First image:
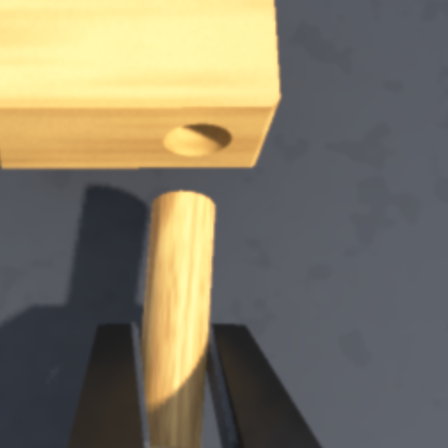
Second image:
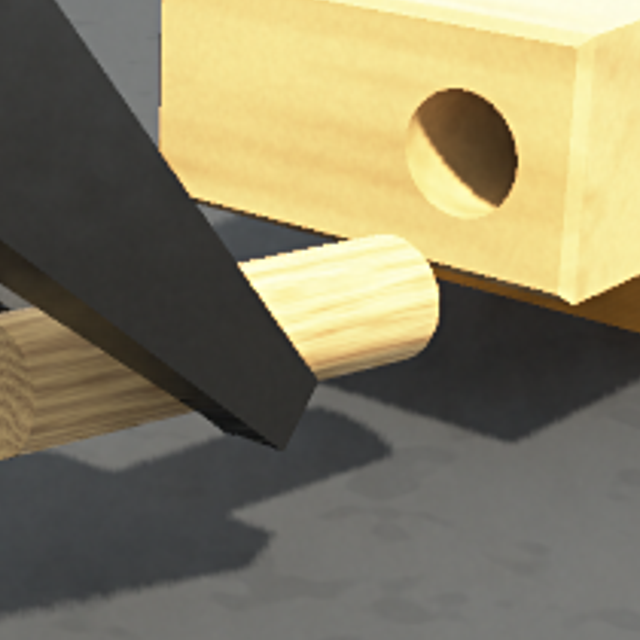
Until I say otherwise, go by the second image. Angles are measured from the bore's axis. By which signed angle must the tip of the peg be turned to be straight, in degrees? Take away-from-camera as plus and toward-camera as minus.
+2°
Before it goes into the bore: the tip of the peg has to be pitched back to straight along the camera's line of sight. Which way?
Away from the lens
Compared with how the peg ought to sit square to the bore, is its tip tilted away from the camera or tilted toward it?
Toward it
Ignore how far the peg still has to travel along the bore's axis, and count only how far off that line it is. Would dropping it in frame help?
No
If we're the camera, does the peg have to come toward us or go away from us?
toward us
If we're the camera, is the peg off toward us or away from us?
away from us
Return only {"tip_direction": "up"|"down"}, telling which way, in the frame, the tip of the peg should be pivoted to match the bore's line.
{"tip_direction": "up"}
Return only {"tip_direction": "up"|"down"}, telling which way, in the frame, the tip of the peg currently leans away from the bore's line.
{"tip_direction": "down"}
